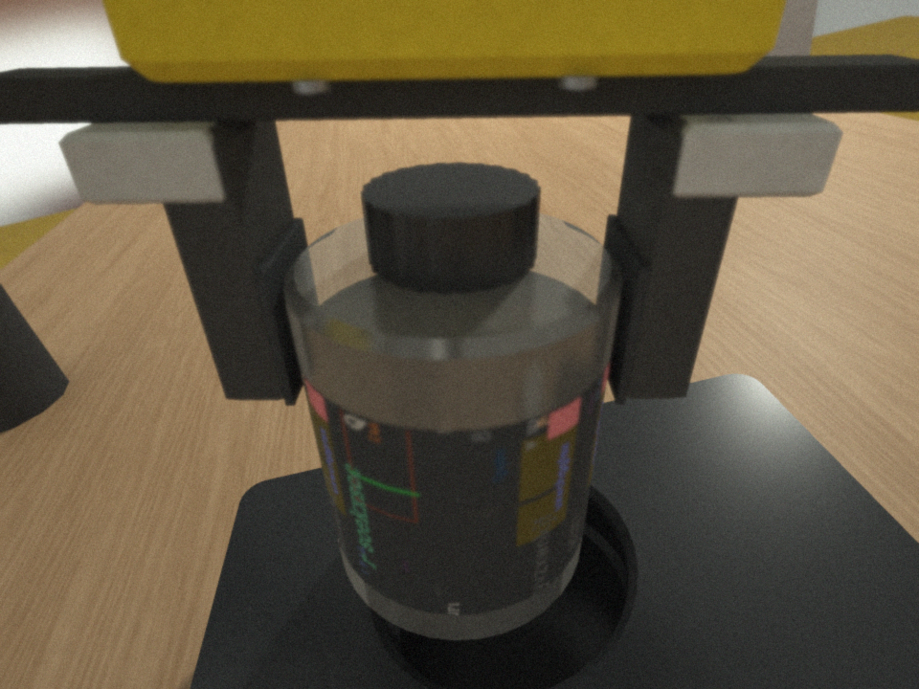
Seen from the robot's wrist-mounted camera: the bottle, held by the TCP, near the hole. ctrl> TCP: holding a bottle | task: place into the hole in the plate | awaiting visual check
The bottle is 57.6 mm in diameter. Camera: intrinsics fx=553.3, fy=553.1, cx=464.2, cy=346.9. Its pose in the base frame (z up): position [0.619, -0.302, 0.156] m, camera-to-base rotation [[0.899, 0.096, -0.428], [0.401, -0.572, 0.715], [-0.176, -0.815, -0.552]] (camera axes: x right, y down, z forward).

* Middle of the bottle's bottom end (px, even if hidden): (460, 528)
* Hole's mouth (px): (498, 558)
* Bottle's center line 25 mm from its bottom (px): (458, 453)
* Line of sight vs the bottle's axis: 38 degrees
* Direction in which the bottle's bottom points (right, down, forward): [0.02, 0.83, 0.55]
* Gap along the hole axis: 6 mm
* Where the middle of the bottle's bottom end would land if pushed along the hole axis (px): (465, 543)
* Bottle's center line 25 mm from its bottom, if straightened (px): (440, 456)

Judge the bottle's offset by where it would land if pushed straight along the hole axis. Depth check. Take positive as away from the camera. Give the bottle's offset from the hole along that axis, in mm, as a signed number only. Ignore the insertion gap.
+7

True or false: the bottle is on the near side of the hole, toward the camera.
False

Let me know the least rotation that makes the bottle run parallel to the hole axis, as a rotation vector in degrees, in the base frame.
[4, -8, 0]

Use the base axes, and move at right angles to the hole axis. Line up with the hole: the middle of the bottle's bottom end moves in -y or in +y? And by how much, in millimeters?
2 mm -y

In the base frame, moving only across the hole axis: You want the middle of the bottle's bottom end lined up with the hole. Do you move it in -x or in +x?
+x

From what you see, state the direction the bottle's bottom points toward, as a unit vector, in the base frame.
[-0.14, -0.08, -0.99]

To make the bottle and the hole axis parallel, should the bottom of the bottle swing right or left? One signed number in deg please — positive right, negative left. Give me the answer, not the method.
9

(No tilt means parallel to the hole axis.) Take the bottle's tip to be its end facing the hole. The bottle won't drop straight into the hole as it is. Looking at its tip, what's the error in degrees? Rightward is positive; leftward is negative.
-9°
